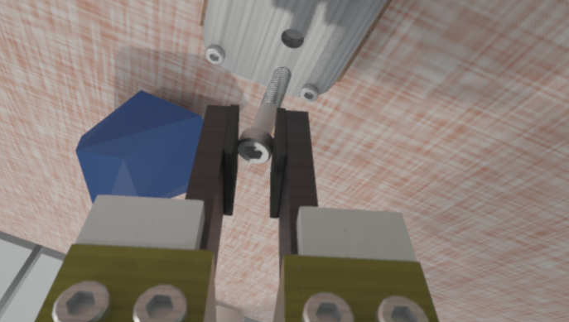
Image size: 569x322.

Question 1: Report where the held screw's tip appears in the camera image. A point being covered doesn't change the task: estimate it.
(282, 73)

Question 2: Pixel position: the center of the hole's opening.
(292, 38)

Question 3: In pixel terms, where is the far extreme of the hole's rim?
(289, 47)

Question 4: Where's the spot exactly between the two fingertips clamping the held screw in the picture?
(256, 139)

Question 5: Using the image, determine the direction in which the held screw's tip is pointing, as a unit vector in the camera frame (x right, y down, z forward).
[0.24, -0.70, 0.67]

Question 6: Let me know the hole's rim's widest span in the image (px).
24

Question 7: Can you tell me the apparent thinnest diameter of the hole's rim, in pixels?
19

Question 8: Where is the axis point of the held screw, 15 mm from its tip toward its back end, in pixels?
(269, 109)

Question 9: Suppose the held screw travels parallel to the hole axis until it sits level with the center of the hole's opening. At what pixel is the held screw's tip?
(292, 46)

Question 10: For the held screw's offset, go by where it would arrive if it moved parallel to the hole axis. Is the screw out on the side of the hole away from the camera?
Yes

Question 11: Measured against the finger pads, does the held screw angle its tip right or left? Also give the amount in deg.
12.6° right

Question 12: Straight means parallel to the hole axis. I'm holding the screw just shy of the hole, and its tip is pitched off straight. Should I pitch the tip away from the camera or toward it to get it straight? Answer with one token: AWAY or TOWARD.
TOWARD

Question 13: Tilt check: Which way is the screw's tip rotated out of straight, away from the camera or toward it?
The tip is rotated 6.6° away from the camera.

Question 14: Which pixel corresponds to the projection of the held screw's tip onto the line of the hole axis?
(282, 66)
